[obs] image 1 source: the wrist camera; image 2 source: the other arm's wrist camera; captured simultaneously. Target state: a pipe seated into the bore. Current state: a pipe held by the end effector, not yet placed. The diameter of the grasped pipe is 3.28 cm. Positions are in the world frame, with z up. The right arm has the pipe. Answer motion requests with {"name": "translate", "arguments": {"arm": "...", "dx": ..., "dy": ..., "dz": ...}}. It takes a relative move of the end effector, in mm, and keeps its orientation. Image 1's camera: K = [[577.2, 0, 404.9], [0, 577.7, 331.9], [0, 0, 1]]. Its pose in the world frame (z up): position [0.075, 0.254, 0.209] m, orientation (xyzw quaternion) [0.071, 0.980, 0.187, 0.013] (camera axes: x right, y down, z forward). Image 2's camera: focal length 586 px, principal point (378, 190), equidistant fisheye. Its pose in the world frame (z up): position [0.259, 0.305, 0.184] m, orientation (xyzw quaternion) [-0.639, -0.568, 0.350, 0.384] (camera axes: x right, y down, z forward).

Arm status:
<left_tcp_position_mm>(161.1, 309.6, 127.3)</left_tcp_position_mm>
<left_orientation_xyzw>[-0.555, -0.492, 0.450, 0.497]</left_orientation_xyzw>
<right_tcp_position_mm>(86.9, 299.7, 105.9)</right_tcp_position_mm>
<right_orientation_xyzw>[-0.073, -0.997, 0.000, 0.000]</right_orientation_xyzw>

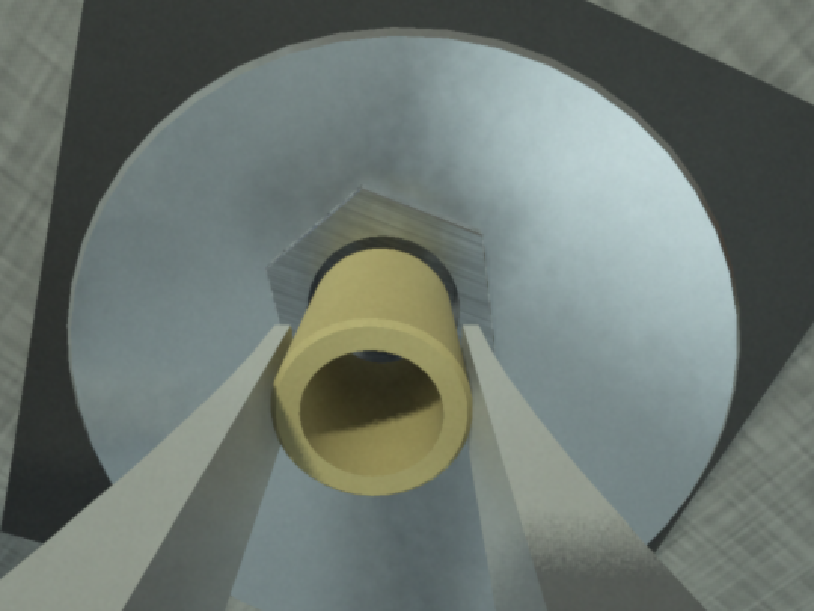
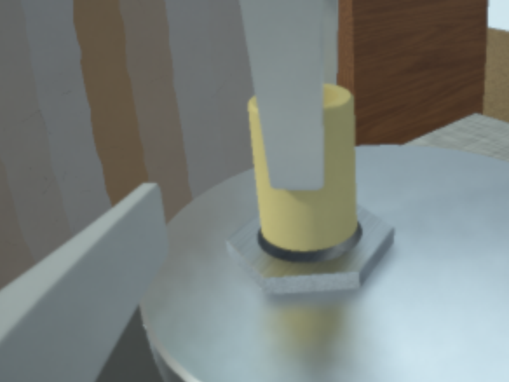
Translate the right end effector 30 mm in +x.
{"name": "translate", "arguments": {"arm": "right", "dx": 30.0, "dy": 0.0, "dz": 0.0}}
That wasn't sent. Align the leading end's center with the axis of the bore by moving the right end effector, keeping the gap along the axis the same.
{"name": "translate", "arguments": {"arm": "right", "dx": -0.4, "dy": -0.1, "dz": 0.0}}
